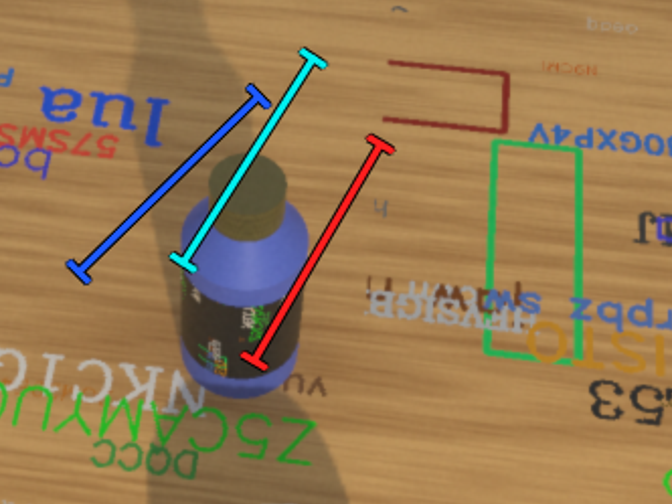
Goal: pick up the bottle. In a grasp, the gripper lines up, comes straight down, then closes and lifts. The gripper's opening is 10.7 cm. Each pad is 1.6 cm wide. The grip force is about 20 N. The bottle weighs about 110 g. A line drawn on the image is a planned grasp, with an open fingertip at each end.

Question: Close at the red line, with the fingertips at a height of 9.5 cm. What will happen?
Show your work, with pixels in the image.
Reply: Open fingertips: [254, 360] and [380, 144]
Way in: clear.
Between the pads: nothing. They close 0.9 cm to the side of it.
Answer: The fingers miss it, and close on air.
